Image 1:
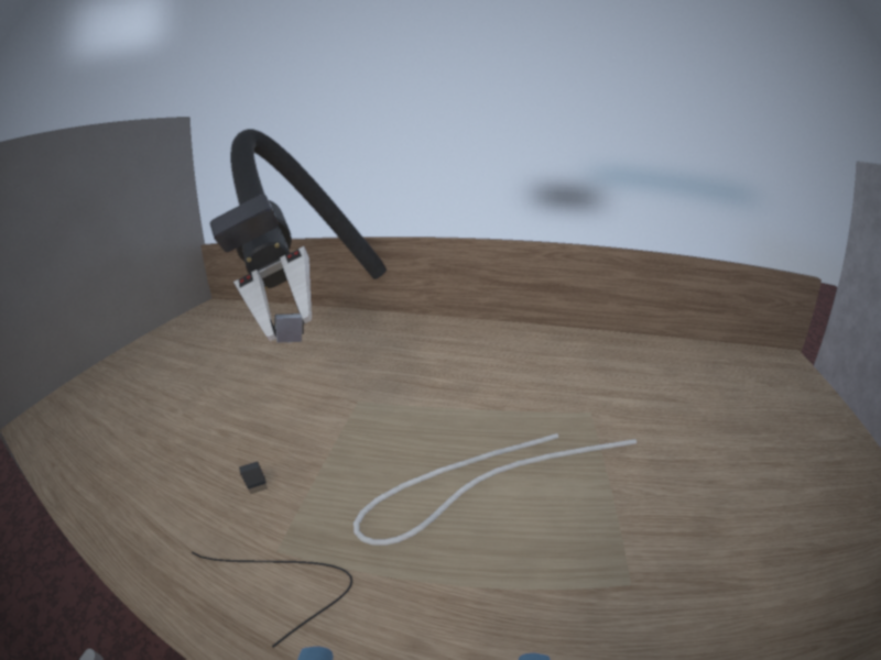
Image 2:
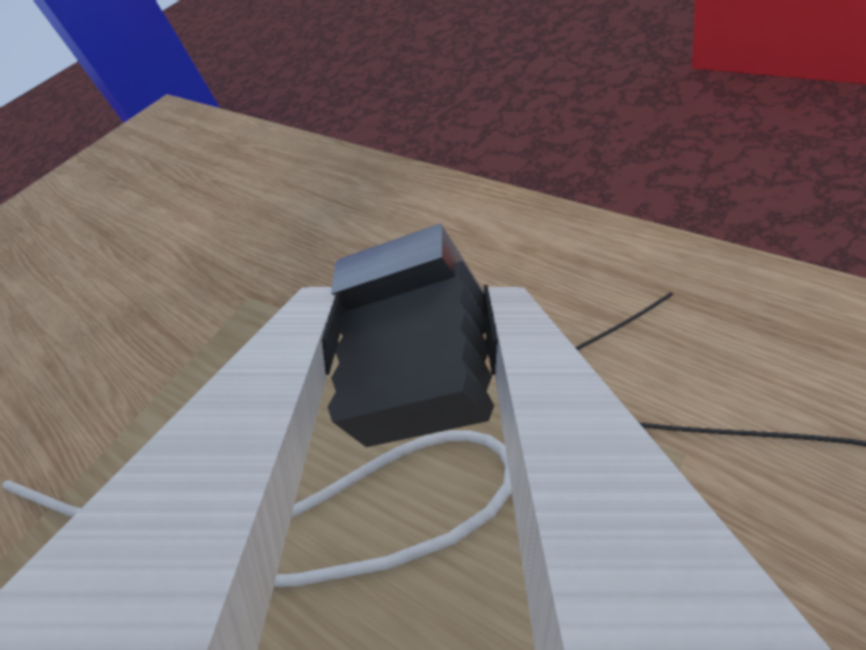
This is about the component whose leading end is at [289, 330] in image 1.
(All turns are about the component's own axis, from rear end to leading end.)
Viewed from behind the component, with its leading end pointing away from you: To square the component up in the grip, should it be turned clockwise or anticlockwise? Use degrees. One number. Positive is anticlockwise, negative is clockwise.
-26

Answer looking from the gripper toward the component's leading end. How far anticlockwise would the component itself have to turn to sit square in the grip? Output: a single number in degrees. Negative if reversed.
-26

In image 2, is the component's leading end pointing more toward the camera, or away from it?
Away

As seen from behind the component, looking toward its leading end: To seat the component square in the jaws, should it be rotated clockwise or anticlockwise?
Clockwise
